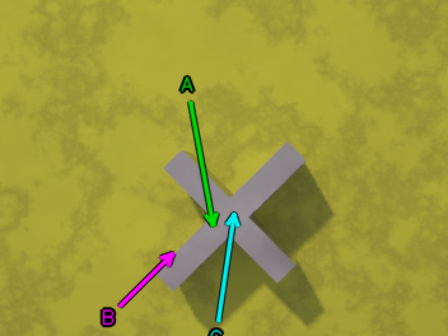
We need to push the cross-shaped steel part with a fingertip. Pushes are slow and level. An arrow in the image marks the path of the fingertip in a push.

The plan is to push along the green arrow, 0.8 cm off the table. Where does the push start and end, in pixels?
From (190, 102) to (213, 225)

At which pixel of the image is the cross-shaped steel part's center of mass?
(233, 215)

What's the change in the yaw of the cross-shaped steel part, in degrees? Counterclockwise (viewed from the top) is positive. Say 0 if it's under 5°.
40
